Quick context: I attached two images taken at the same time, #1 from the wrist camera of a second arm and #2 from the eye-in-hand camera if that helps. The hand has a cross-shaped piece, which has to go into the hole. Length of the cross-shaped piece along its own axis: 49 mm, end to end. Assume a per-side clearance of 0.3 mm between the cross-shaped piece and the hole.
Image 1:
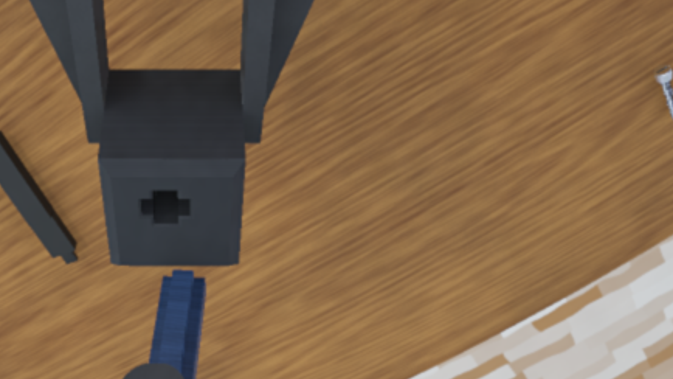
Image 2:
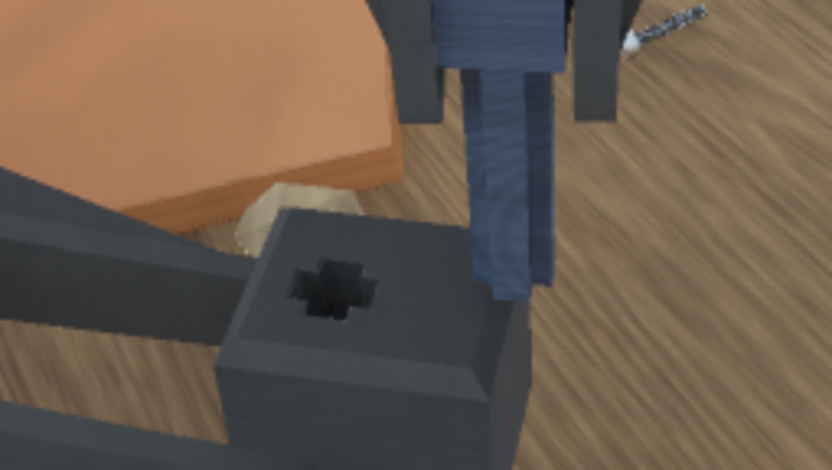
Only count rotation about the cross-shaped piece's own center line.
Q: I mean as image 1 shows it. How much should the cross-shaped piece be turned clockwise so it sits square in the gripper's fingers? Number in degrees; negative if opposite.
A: -5
